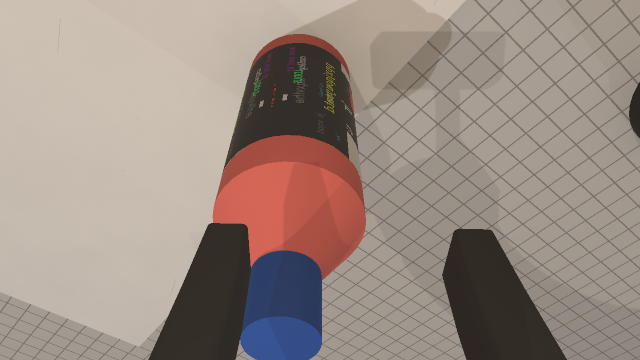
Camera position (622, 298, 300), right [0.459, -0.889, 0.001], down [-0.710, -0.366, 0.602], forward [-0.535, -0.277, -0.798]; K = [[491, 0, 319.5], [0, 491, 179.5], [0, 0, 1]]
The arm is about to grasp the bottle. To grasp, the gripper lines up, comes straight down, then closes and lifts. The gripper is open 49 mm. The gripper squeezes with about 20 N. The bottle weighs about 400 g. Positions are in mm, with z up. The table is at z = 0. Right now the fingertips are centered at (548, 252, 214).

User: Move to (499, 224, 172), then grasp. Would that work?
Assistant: No.

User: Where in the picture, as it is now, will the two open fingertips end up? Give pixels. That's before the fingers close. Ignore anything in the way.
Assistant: (280, 274) and (407, 277)

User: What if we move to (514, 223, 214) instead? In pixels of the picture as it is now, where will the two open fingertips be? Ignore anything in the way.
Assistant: (297, 353) and (459, 356)

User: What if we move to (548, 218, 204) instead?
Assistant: (366, 264) and (538, 268)
